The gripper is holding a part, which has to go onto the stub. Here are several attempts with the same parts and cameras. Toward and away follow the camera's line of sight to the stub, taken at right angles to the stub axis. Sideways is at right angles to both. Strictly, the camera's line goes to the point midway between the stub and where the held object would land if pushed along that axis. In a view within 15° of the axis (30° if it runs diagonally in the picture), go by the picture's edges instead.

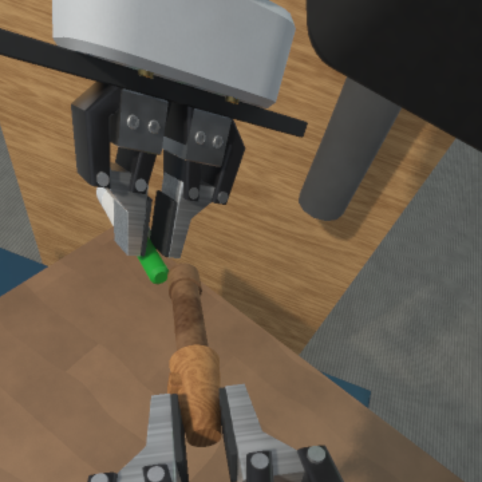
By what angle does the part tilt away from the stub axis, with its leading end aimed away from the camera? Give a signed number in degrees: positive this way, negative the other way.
11.3
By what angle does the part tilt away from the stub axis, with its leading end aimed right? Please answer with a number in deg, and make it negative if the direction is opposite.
15.0
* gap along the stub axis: 2.4 mm

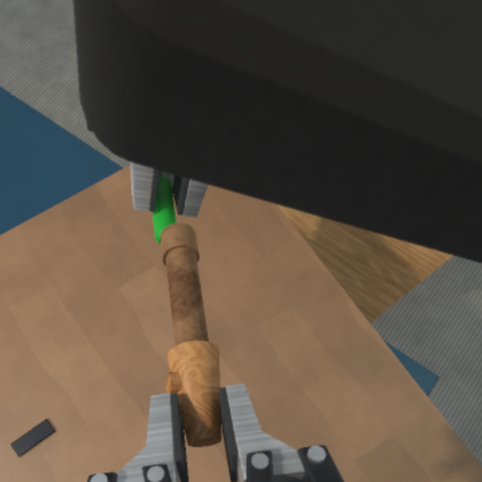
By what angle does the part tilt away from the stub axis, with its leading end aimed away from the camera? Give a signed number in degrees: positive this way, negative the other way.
0.0
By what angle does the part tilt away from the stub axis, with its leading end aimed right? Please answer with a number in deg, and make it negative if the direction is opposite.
0.0
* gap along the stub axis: 0.2 mm

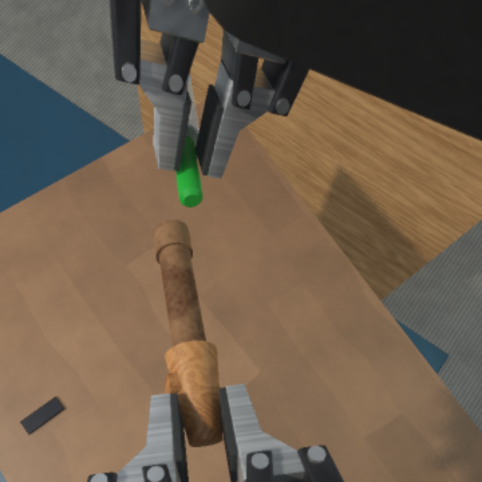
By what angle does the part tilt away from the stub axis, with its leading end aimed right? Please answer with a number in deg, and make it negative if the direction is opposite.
-2.1
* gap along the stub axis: 10.9 mm

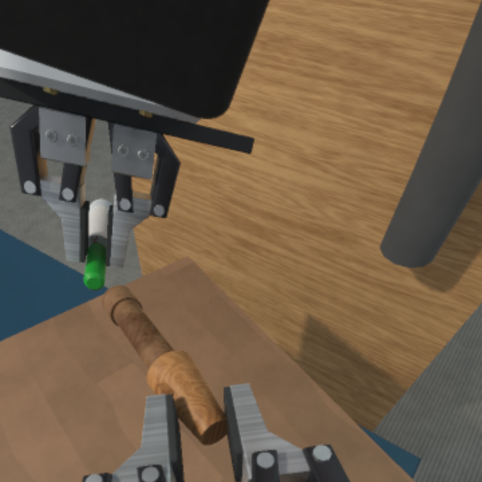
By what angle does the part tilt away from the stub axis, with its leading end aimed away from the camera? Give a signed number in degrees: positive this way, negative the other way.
6.8
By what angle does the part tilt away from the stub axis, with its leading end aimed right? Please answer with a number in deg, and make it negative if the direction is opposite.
-21.5
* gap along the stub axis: 12.0 mm

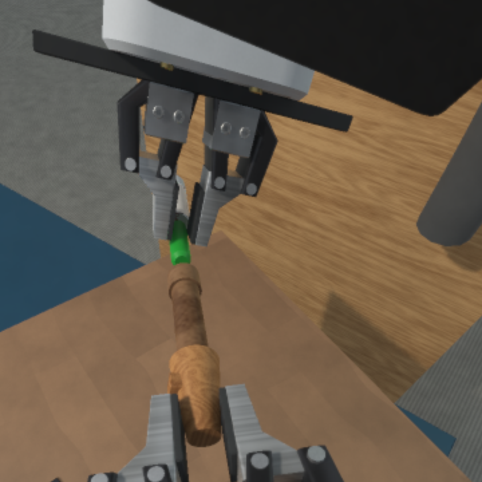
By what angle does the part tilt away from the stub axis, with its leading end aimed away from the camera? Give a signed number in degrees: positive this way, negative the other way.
0.0
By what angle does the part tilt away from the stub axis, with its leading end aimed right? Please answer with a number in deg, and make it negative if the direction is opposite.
0.0
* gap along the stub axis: 12.3 mm

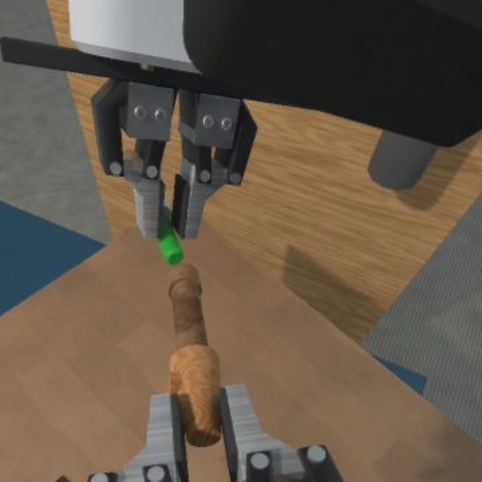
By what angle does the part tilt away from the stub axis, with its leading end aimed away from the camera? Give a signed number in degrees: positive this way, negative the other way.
7.8
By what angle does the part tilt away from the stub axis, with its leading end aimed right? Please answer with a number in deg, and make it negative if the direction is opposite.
8.2
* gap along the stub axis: 15.3 mm

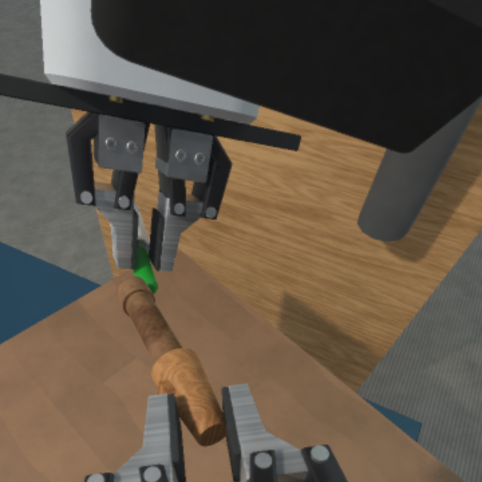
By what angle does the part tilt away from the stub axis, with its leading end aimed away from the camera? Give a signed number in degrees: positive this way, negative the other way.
0.2
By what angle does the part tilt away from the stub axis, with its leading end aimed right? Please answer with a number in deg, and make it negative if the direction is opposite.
-9.6
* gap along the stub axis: 2.8 mm

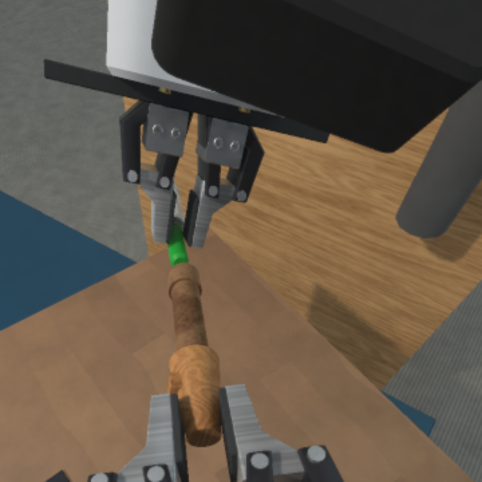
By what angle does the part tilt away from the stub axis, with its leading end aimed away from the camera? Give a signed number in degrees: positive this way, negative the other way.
1.1
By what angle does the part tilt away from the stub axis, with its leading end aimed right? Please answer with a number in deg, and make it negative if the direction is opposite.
2.3
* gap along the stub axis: 27.2 mm
